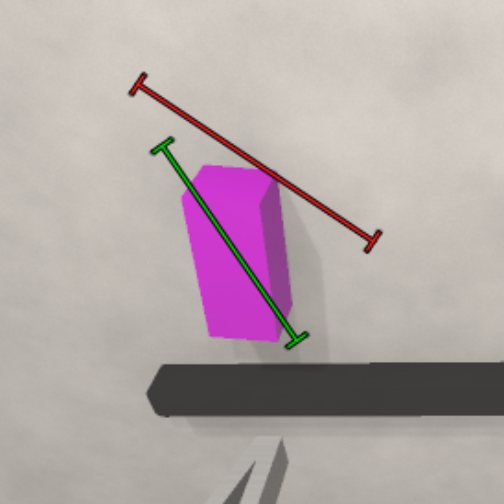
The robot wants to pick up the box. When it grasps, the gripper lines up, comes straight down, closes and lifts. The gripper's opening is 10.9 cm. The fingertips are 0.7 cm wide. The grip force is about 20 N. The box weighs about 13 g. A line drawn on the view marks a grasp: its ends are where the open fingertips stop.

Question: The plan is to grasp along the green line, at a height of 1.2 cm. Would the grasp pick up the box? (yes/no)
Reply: yes
